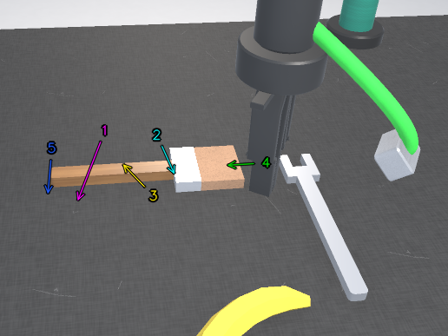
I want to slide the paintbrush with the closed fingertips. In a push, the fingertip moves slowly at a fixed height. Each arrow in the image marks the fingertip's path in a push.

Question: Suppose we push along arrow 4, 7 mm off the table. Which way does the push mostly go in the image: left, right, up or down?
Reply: left

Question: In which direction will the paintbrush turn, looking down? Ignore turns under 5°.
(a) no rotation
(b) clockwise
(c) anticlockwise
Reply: a
